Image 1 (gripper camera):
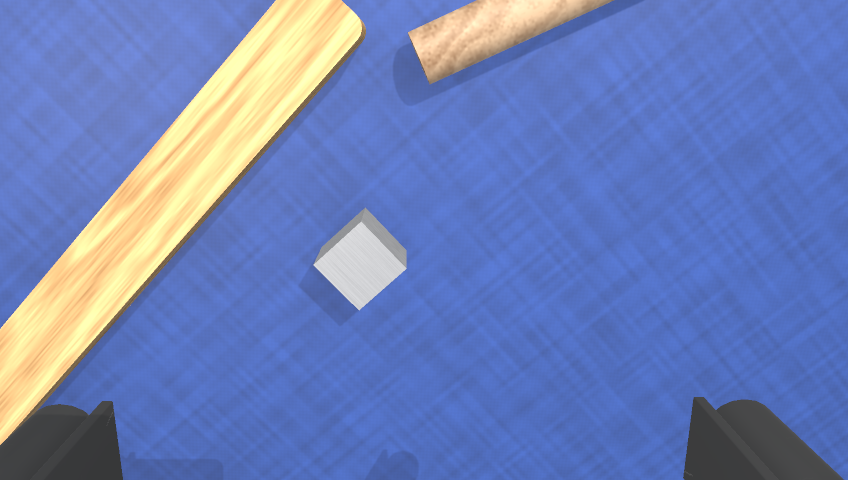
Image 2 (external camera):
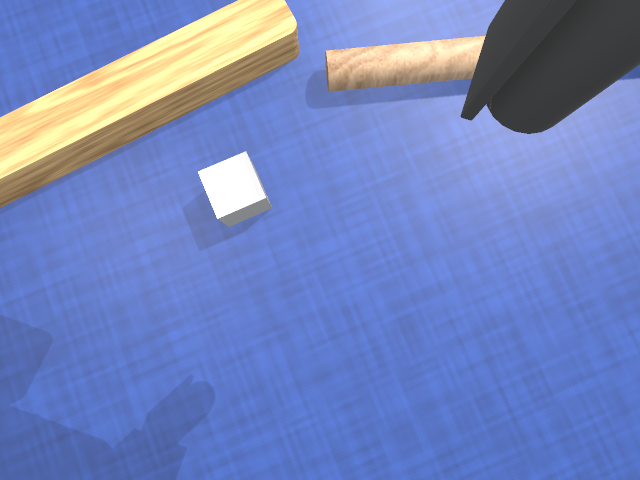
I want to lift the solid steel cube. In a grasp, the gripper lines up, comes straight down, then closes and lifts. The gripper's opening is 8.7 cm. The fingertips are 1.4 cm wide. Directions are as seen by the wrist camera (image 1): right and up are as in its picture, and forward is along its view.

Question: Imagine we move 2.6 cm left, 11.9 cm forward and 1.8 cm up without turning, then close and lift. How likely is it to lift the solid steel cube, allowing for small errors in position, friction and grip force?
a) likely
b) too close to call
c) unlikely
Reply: b

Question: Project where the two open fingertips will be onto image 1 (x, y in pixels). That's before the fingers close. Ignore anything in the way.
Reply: (210, 278) and (467, 278)

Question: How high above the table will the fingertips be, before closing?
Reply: 1.1 cm

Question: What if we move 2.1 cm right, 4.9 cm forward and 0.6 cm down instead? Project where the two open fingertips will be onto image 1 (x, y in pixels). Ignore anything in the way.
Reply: (313, 399) and (690, 396)

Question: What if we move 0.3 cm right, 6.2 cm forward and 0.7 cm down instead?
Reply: (249, 390) and (597, 388)

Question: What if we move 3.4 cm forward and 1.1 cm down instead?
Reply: (199, 443) and (619, 439)

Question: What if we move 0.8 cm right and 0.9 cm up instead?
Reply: (171, 380) and (738, 377)
